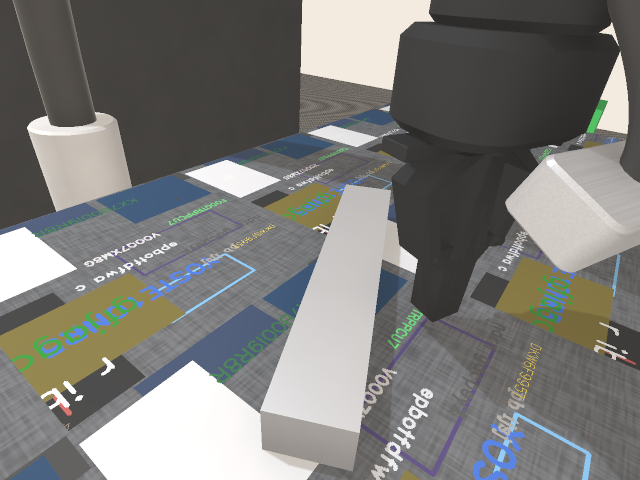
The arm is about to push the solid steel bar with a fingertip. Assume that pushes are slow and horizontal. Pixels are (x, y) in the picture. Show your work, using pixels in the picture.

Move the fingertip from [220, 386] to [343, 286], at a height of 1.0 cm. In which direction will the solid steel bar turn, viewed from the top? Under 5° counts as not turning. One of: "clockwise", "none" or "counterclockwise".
Center of mass: [348, 276]
Looking along the push, its line passes 0.2 cm right of the center of mass.
The fingertip meets that side 64° from head-on, so it slides along it, and the force ends up right of the center of mass.
That turns it counterclockwise.
Answer: counterclockwise
